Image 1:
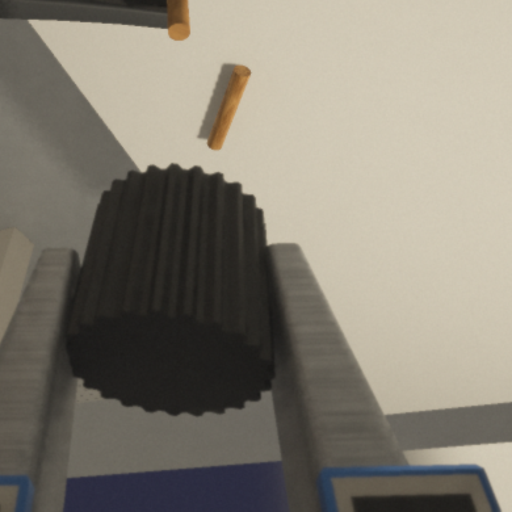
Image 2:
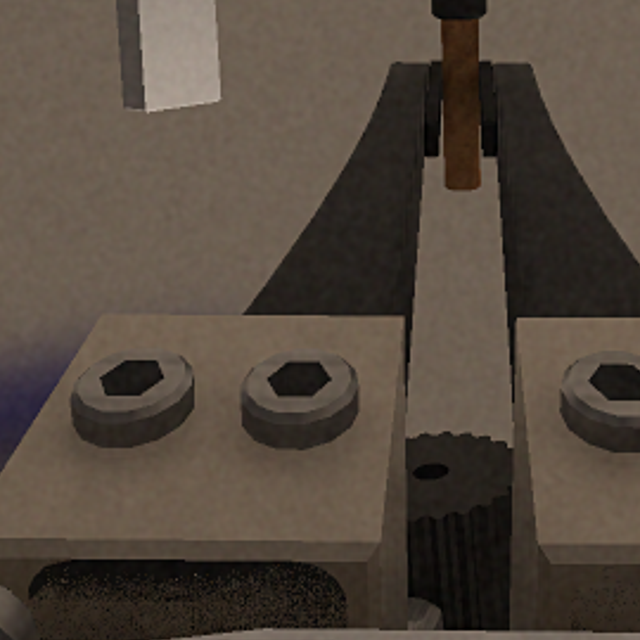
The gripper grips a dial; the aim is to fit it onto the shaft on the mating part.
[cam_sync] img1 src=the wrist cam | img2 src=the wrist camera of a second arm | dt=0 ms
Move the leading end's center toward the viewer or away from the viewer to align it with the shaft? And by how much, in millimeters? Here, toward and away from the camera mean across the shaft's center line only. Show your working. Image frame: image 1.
Image 1: leading end at (180, 222), shaft at (179, 32)
Image 2: leading end at (430, 471), shaft at (462, 185)
Let g be the gap along the axis, d the offset away from image 1's camera, and s the offset to the right in image 1
s ≈ -1.5 mm
In image 1 it looks 33.1 mm out along the axis: 0.63 g + 0.77 d + 0.01 s = 33.1
In image 2 it looks 43.2 mm out along the axis: 0.95 g - 0.11 d - 0.28 s = 43.2
Solving: g = 45.7 mm, d = 5.6 mm
So: Toward, 5.6 mm
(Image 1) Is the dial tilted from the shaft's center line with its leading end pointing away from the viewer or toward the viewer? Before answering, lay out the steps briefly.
Leading end at (180, 222)
20 mm back along its center line: (168, 340)
If it were straight, that would be at (184, 348)
The difference has a component of 6.1 px toward the viewer
At about 2.69 px/mm, that's 6.1 / 2.69 = 2.3 mm
Its rear end leans asin(2.3 / 20) = 7° that way, so its leading end points away from the viewer
So: Away
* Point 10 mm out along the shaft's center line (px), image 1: (180, 61)
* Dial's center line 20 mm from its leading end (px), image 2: (441, 602)
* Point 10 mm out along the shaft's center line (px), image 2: (463, 251)
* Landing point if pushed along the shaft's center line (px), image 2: (424, 184)
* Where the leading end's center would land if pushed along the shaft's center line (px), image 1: (173, 50)
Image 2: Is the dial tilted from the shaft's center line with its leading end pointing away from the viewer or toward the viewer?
Away
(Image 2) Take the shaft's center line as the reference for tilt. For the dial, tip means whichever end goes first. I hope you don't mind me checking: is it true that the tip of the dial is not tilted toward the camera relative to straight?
Yes
